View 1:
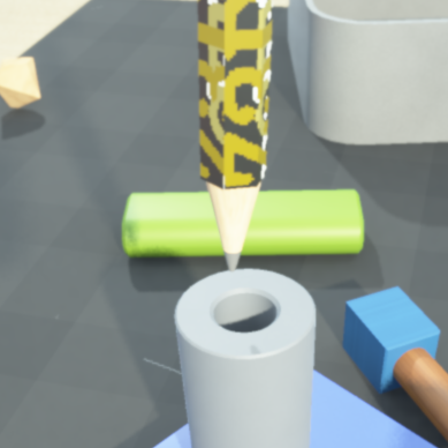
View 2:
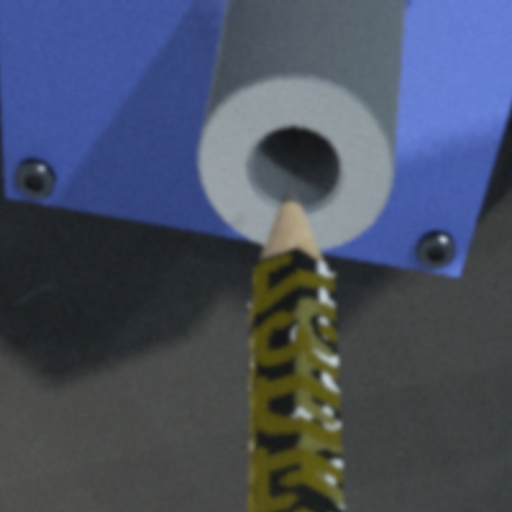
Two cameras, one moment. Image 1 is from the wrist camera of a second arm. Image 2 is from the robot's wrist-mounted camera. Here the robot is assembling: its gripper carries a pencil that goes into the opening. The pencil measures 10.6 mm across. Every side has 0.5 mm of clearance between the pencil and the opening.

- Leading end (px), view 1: [232, 270]
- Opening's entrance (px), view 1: [245, 309]
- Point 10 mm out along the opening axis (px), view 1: [243, 263]
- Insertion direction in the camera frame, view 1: [0.01, 0.72, 0.70]
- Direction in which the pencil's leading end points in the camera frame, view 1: [-0.04, 0.77, 0.64]
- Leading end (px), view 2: [290, 191]
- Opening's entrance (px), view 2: [295, 170]
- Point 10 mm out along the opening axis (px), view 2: [289, 220]
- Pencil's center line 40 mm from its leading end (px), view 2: [294, 425]
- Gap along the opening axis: 8 mm
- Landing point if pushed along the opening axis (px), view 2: [295, 153]
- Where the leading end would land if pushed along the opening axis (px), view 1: [233, 304]
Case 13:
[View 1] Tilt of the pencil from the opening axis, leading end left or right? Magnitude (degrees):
Left, 3°
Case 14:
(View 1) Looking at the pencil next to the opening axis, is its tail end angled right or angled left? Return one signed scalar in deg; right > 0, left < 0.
3
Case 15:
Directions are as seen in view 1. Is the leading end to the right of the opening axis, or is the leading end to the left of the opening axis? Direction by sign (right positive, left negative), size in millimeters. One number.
-2
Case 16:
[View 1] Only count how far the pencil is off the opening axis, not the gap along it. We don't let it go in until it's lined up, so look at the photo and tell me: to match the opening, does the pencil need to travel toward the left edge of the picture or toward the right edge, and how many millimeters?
Toward the right edge, 2 mm
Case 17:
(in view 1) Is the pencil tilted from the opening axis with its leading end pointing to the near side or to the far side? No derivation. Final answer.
Near side
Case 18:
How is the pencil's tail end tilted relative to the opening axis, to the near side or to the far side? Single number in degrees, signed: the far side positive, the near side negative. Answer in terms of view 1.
4
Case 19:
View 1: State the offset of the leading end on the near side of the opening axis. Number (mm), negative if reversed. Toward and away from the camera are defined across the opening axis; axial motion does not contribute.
-1
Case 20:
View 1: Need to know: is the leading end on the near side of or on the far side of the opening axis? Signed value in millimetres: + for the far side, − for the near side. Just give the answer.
1
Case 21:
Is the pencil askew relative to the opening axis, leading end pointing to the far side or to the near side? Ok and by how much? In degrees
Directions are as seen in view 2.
Far side, 1°
